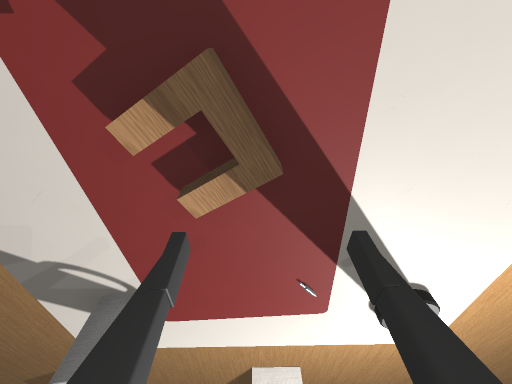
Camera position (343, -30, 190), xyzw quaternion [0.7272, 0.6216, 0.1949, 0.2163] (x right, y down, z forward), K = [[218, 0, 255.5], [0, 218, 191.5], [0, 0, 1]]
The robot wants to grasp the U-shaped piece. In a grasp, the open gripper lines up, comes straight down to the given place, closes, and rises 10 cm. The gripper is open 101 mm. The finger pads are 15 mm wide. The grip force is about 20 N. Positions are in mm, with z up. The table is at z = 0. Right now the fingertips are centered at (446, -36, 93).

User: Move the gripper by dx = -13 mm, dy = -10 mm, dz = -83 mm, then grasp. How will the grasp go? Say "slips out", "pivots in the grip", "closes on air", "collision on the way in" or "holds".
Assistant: holds

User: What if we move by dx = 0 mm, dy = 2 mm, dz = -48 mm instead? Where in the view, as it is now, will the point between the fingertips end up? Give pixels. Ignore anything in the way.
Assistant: (268, 196)

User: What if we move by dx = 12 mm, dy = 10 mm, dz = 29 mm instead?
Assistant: (293, 294)

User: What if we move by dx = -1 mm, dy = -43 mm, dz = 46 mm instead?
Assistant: (184, 322)

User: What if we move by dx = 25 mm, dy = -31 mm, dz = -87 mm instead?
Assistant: (236, 198)
